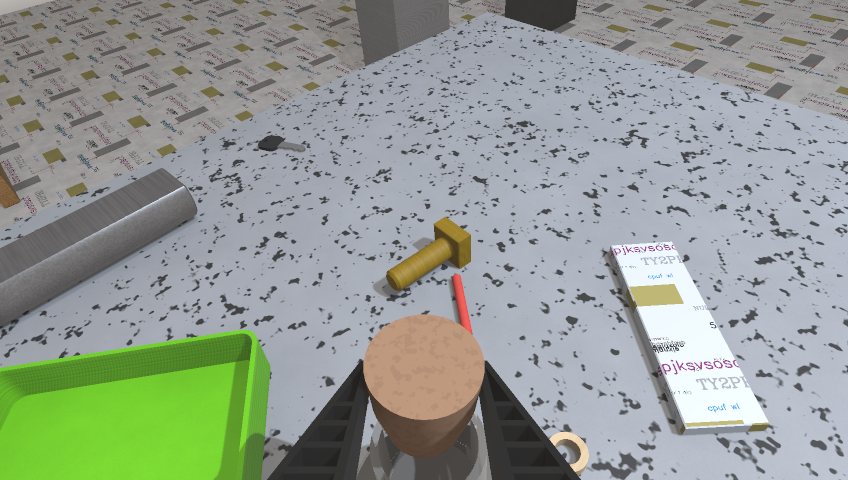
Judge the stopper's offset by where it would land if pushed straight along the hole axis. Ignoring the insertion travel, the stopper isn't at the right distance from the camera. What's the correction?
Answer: Bring it closer to the camera.

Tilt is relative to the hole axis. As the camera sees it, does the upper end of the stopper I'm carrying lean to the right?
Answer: Yes

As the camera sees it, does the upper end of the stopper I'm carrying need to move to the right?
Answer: No

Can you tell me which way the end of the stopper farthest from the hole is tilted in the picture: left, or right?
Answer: Right
